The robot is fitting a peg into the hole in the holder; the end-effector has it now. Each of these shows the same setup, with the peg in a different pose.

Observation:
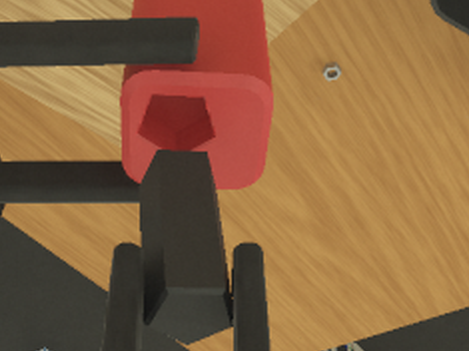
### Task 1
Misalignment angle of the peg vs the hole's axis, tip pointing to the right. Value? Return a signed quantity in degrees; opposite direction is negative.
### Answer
-4.7
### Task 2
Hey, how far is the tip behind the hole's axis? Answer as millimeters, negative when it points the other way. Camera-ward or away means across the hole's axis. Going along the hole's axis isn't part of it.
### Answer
+5.3
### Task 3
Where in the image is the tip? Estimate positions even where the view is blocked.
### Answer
(178, 175)
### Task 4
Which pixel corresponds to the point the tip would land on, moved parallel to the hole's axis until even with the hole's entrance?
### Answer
(180, 143)

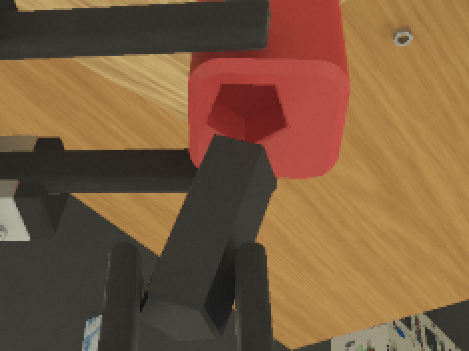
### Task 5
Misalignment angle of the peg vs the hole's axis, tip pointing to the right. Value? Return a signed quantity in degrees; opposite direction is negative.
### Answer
+15.5
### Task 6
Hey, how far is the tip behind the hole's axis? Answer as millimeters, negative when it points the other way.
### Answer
+6.0
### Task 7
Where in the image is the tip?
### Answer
(239, 160)
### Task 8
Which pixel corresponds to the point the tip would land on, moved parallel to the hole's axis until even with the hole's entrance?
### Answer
(240, 135)

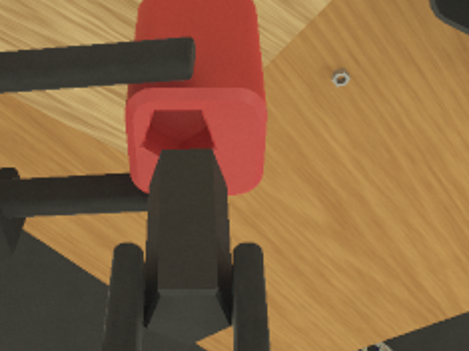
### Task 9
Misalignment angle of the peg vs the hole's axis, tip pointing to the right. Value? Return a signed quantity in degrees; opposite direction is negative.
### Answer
-1.2
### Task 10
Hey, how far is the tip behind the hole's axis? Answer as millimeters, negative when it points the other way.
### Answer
-5.4
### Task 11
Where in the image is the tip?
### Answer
(187, 173)
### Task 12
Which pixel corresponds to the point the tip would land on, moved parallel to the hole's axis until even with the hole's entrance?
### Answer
(188, 121)

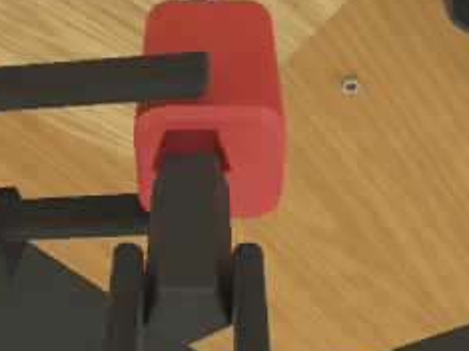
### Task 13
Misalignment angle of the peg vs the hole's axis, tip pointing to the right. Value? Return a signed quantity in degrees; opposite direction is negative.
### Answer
0.0
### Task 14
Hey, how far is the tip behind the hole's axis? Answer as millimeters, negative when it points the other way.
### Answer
0.0
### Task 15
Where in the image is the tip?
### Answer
(190, 176)
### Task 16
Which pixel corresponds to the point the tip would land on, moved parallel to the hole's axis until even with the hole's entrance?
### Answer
(190, 159)
